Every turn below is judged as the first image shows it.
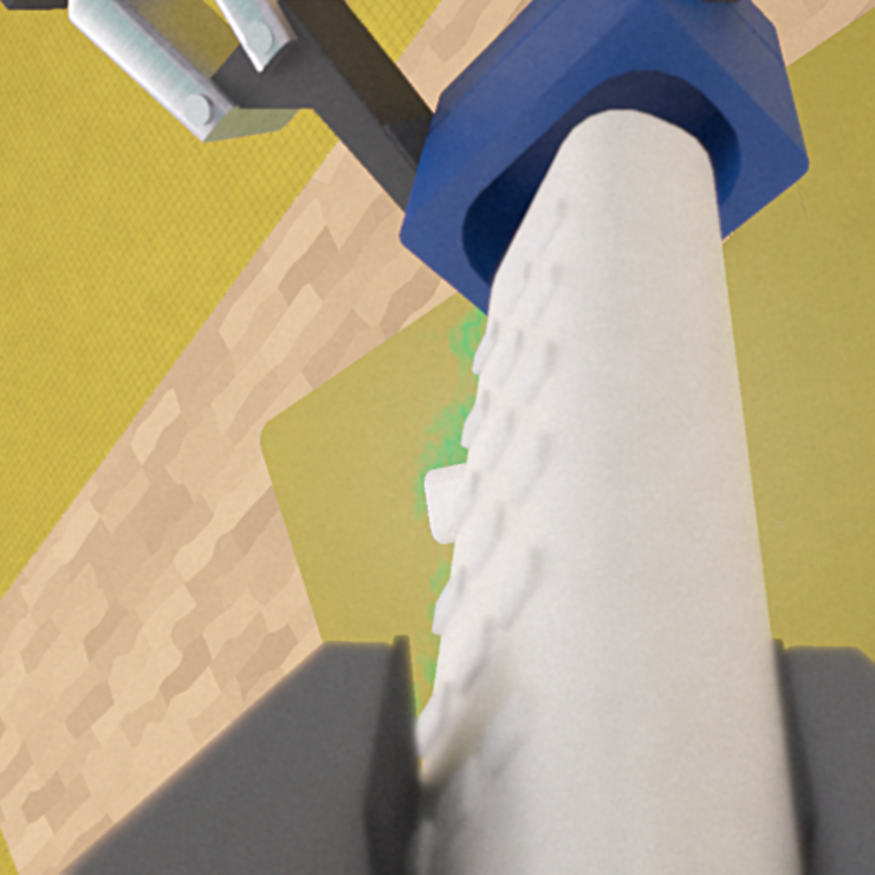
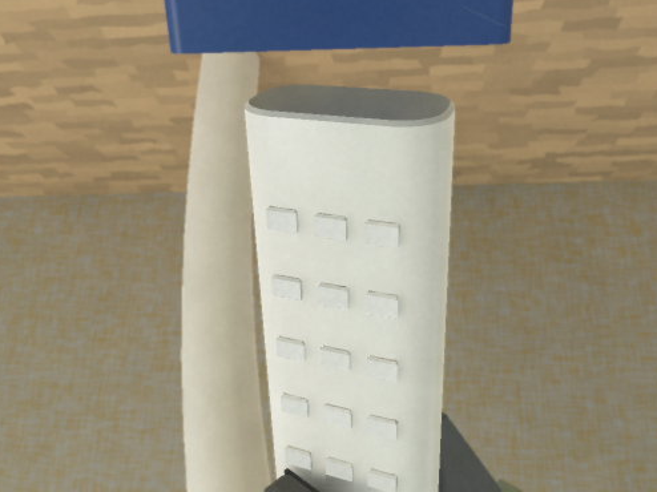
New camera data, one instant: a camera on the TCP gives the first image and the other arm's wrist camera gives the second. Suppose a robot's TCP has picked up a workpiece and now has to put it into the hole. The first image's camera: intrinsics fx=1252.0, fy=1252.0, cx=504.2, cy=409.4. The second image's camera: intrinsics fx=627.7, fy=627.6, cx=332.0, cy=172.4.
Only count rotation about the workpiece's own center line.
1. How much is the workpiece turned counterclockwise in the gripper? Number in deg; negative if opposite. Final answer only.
-26
